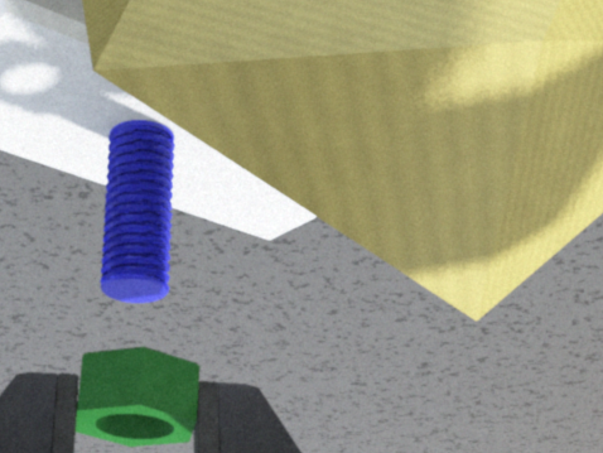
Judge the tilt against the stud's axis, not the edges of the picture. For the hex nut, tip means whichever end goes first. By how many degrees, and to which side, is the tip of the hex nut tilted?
1.7° to the right
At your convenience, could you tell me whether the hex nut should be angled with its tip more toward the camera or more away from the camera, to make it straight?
Toward
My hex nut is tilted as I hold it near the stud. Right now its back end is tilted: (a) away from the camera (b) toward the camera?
b
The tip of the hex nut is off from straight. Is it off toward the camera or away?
away
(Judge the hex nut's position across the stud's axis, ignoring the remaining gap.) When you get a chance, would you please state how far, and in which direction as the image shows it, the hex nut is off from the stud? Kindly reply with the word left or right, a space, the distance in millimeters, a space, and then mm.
right 0.7 mm
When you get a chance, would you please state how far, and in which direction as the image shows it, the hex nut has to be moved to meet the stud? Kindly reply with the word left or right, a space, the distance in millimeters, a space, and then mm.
left 0.7 mm
